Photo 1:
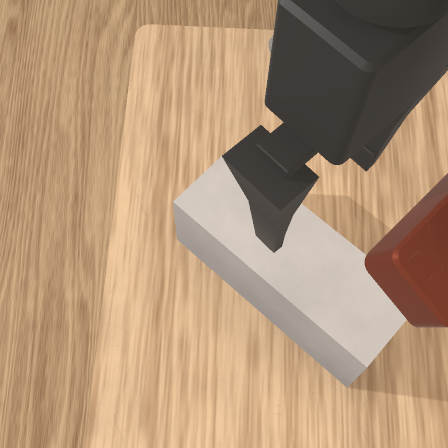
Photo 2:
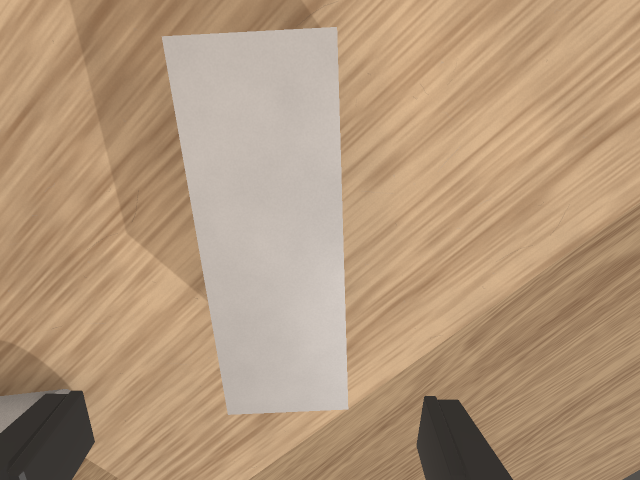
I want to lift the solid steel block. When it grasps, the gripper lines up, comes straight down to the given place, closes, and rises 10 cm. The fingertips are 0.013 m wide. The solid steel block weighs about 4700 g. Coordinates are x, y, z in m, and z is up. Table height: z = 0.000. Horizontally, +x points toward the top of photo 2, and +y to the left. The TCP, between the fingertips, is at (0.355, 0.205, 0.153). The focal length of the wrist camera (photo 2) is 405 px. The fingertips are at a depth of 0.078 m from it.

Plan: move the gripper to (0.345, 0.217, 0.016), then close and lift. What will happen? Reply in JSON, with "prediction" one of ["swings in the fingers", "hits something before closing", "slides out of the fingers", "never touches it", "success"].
{"prediction": "hits something before closing"}

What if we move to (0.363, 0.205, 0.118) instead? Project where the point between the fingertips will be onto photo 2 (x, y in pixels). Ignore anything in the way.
(272, 292)

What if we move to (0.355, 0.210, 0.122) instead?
(251, 325)

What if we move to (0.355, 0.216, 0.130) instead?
(224, 343)

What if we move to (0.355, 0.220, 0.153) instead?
(175, 418)

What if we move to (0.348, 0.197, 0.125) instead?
(300, 354)

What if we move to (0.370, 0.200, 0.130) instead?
(286, 290)
